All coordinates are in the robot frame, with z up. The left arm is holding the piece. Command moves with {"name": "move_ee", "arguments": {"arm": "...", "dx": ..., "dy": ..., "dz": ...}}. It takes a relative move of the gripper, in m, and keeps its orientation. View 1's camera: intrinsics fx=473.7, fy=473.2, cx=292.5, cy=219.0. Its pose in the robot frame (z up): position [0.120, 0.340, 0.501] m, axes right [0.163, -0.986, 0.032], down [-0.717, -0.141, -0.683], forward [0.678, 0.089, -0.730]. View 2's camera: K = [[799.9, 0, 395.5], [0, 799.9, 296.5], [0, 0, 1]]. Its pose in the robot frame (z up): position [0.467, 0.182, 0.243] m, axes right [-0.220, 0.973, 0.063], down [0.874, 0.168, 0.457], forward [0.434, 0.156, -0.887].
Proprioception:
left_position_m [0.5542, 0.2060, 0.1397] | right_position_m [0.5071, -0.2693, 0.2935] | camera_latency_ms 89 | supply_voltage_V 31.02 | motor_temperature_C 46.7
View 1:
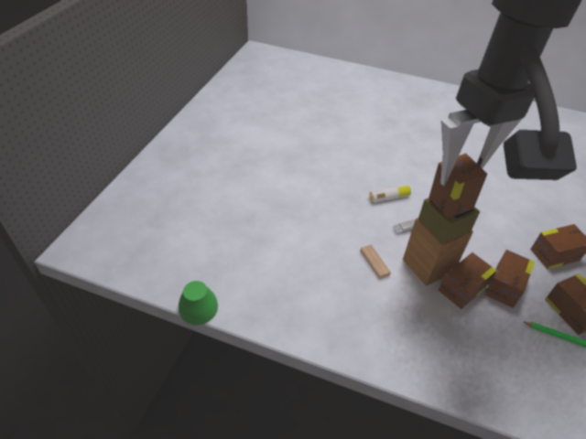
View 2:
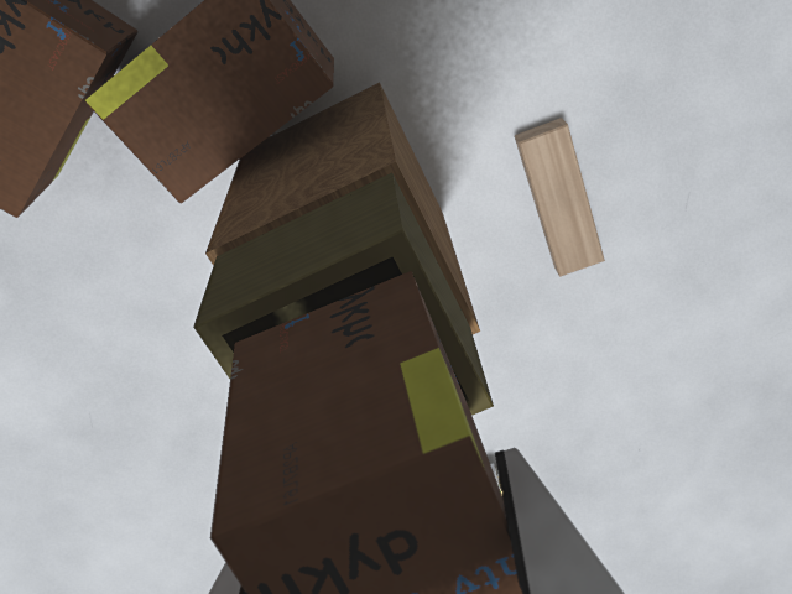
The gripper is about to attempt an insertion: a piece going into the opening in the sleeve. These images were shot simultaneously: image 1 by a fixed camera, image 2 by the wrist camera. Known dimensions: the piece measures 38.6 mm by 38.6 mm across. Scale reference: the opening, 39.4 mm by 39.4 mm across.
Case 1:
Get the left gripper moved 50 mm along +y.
{"name": "move_ee", "arguments": {"arm": "left", "dx": 0.0000, "dy": 0.0500, "dz": 0.0000}}
